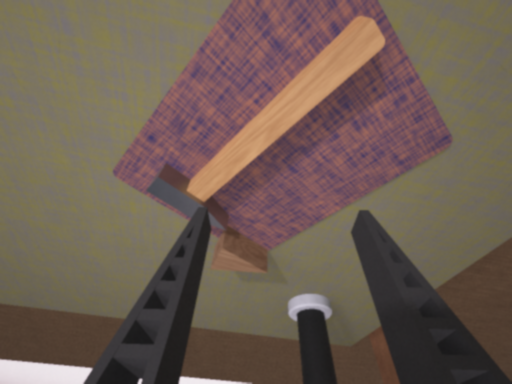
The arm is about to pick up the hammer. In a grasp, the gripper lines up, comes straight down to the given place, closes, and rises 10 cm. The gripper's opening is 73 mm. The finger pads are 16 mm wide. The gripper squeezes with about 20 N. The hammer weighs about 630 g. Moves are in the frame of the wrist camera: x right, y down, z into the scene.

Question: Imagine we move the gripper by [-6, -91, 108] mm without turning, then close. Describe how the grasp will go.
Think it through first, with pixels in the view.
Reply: Open fingertips: [225, 111] and [301, 112]
Their height above the table: 11 mm
Way in: a finger hits the hammer at [308, 107].
Answer: A finger hits the hammer on the way in.
